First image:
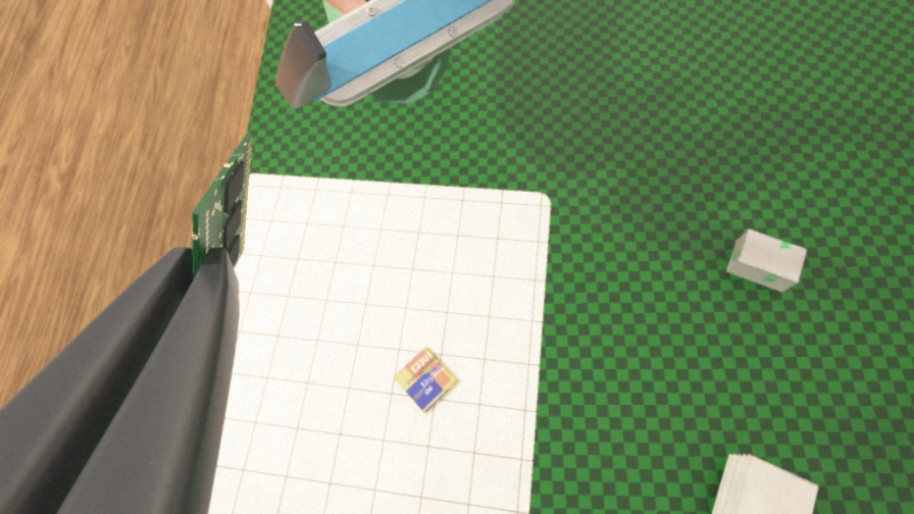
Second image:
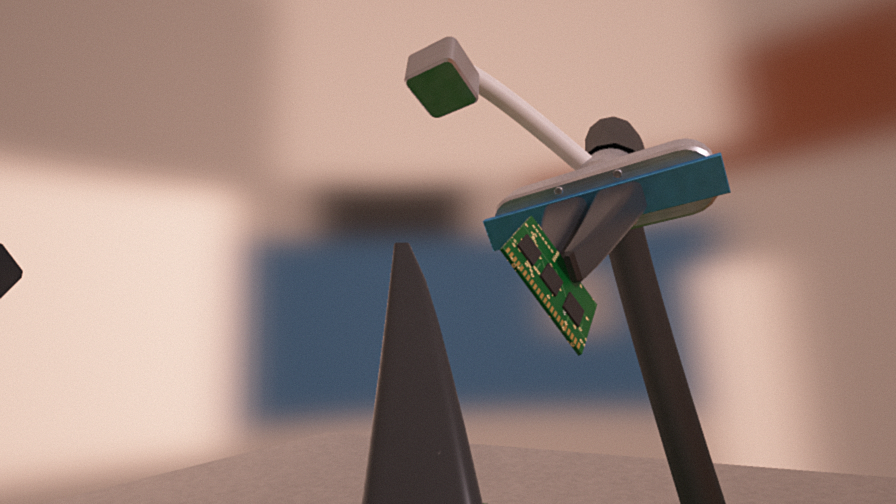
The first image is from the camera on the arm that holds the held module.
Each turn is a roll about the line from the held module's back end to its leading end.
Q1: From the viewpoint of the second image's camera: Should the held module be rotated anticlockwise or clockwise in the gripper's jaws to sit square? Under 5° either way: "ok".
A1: clockwise
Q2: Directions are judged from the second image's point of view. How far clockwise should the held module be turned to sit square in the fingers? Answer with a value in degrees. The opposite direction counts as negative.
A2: 18
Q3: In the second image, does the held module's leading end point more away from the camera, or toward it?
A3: toward
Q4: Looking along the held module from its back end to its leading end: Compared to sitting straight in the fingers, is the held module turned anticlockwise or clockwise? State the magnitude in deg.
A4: 18° clockwise
